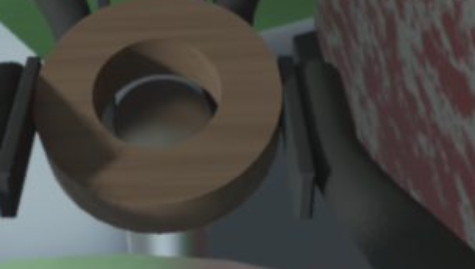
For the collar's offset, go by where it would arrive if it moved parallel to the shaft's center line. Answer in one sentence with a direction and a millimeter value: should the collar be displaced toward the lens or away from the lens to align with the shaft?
It should be displaced 3 mm away from the lens.
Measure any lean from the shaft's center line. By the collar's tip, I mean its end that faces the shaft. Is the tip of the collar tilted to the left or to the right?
The tip is tilted to the right.
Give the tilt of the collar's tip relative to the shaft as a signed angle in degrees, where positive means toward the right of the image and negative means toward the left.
+3.0°
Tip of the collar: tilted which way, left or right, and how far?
3.0° to the right
